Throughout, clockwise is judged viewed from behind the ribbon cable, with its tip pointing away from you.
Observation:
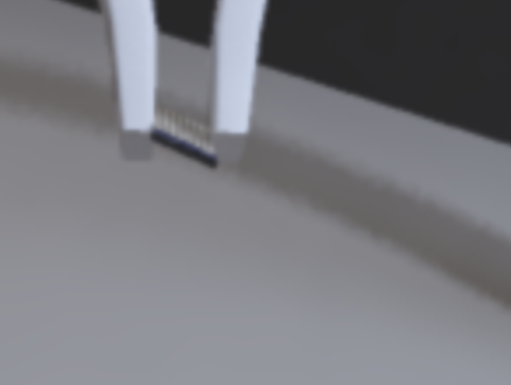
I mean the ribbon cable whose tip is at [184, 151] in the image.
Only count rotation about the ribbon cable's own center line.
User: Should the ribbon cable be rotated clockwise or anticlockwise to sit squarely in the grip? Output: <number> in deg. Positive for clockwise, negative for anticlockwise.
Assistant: +23
